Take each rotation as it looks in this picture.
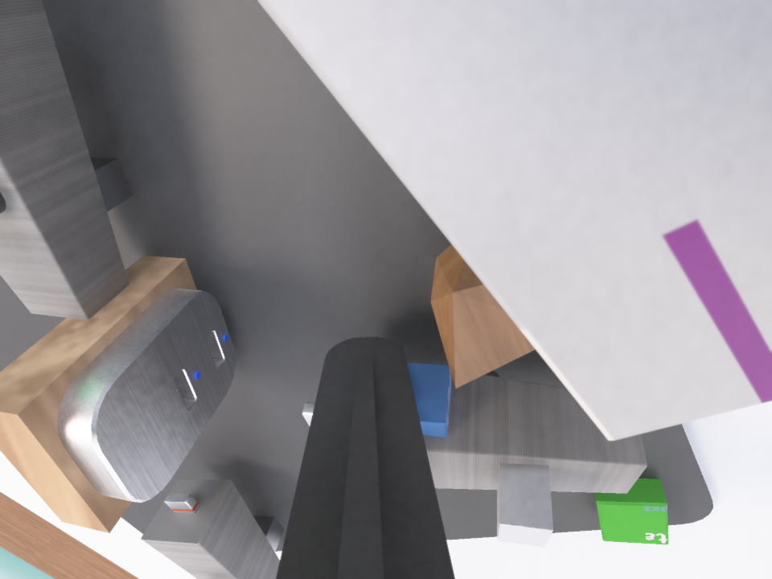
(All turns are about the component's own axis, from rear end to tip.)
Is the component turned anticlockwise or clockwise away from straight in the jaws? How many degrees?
23° anticlockwise
